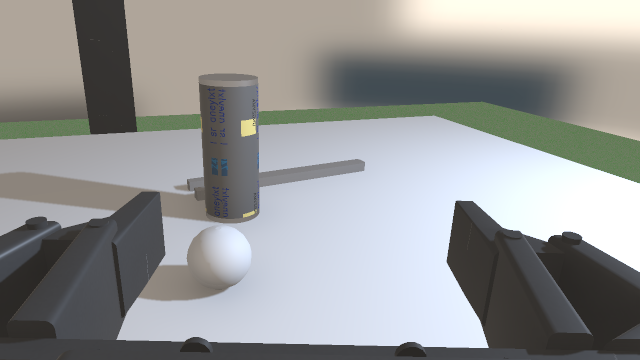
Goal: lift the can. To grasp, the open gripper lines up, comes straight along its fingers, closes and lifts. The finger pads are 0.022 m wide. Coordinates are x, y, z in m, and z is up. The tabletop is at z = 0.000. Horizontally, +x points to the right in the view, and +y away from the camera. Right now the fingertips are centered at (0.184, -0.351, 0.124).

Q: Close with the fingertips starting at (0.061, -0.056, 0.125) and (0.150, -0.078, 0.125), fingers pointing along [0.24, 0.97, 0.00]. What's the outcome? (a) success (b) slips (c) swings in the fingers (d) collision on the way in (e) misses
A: a
